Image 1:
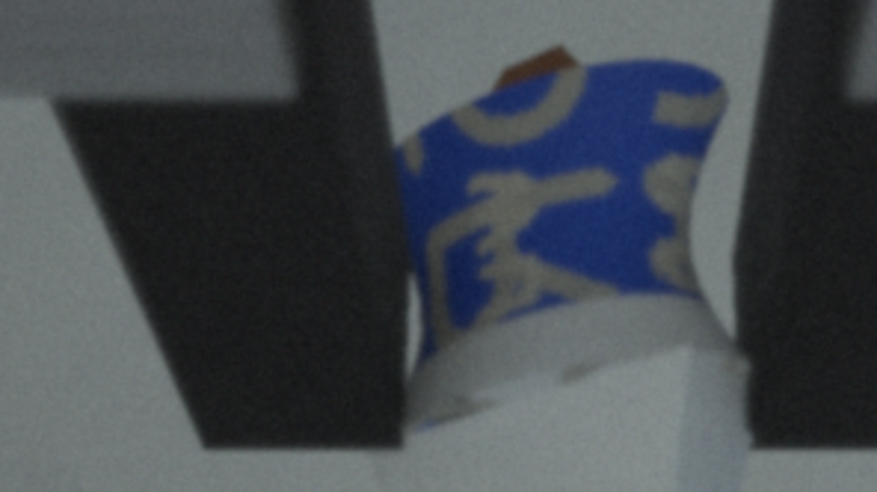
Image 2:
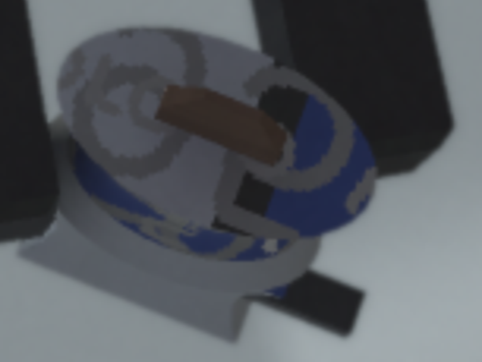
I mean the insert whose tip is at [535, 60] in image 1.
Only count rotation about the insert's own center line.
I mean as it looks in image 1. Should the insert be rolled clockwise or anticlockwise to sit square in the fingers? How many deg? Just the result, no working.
Clockwise, 31.6°
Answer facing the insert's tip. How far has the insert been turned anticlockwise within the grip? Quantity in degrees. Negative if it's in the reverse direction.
-31.6
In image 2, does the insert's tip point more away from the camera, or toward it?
Toward
